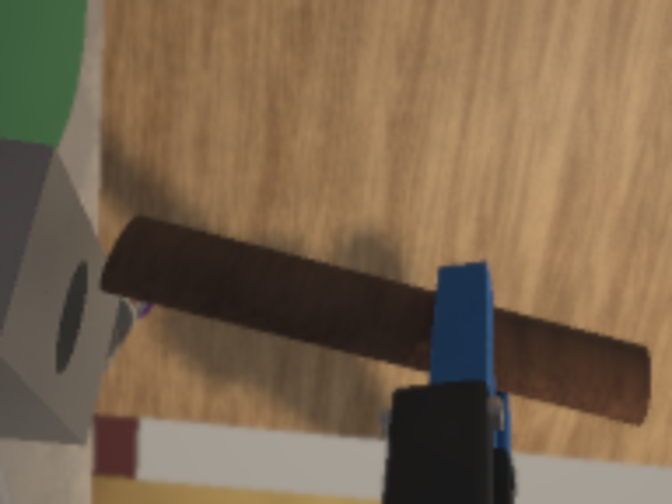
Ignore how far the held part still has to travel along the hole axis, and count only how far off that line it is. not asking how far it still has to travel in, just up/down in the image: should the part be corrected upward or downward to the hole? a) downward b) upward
a
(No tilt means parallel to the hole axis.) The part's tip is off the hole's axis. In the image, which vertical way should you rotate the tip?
Down
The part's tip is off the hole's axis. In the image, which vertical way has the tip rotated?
Up
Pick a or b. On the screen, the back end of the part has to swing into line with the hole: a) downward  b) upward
b
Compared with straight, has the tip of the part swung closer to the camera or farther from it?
farther
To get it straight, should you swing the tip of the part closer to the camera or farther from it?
closer
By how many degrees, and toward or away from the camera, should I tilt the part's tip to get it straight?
3 degrees, toward the camera.
